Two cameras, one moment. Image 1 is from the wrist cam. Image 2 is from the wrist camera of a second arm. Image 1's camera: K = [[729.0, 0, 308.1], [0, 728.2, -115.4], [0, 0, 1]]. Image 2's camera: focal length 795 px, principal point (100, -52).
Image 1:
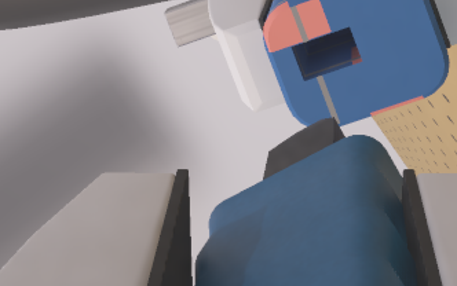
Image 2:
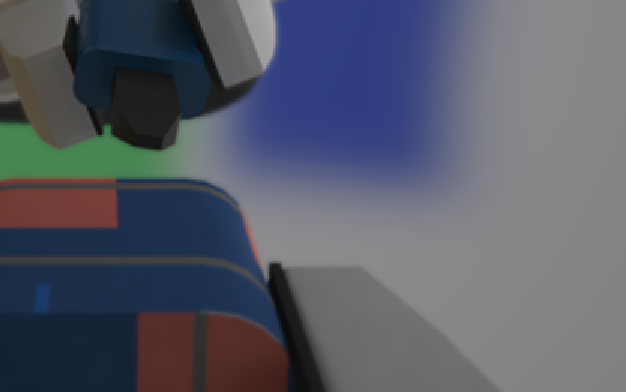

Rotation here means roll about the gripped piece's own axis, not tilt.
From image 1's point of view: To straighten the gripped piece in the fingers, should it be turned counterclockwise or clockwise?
clockwise
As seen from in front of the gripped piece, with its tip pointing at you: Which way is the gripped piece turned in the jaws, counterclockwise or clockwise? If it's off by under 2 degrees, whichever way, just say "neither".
clockwise
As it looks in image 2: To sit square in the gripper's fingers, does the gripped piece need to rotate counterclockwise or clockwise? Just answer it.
counterclockwise
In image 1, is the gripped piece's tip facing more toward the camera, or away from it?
away
